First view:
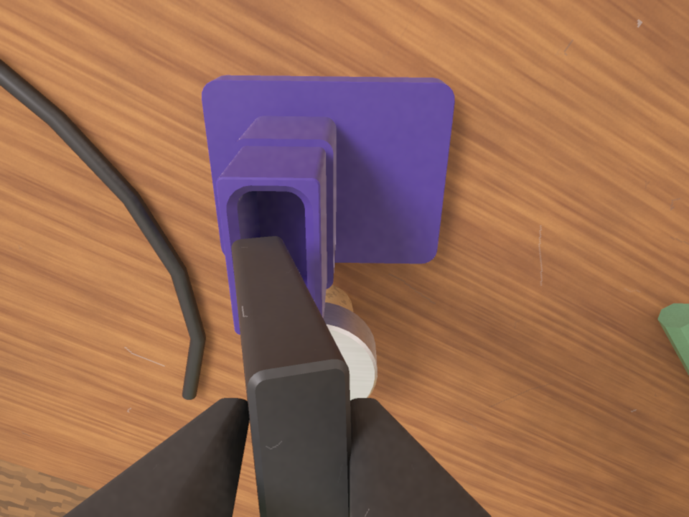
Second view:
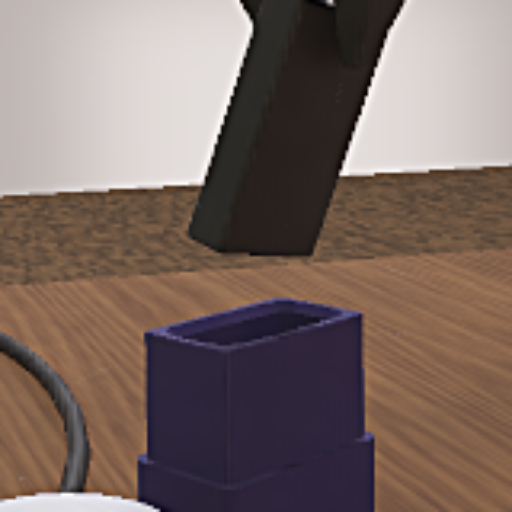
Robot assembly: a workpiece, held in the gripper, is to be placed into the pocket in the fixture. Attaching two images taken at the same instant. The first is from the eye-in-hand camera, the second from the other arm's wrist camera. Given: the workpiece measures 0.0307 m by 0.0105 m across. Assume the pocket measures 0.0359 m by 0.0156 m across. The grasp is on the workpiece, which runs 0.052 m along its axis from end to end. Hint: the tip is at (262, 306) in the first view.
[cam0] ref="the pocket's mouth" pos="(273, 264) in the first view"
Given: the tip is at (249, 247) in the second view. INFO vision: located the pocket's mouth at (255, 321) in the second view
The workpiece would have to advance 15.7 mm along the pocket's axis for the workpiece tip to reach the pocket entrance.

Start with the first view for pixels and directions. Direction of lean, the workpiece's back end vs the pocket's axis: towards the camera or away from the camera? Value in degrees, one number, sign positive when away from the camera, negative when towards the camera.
-15
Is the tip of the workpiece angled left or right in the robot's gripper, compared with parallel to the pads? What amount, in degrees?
left, 15°
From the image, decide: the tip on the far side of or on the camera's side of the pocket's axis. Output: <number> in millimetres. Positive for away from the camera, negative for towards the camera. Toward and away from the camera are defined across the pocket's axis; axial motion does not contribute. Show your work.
The first view: tip at (262, 306), pocket at (273, 264)
The second view: tip at (249, 247), pocket at (255, 321)
Let g be the gap along the axis, d the offset away from the first view's camera, and s the offset to the right in the first view
s ≈ 0.4 mm
In the first view it looks 9.2 mm out along the axis: 0.51 g + 0.86 d = 9.2
In the second view it looks 15.0 mm out along the axis: 0.97 g - 0.12 d - 0.2 s = 15.0
Solving: g = 15.7 mm, d = 1.4 mm
Final answer: 1.4
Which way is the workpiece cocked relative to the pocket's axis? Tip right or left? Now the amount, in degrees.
left, 11°
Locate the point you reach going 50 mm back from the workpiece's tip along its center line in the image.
(304, 478)
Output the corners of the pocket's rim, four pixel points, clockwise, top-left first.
(233, 193), (303, 194), (308, 325), (247, 324)
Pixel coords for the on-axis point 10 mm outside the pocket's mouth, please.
(266, 286)
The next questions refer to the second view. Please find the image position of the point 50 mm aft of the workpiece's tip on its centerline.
(328, 12)
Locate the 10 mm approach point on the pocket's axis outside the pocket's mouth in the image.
(255, 273)
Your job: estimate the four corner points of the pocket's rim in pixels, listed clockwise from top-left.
(167, 331), (283, 301), (341, 312), (224, 344)
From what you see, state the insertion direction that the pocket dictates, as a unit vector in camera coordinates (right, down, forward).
[0.03, 1.00, 0.09]
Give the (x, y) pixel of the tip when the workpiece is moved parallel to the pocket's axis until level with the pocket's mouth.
(251, 323)
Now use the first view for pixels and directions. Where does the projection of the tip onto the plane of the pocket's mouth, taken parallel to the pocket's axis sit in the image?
(273, 269)
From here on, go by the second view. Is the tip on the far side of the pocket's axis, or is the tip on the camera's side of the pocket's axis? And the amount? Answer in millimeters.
camera's side, 1.1 mm
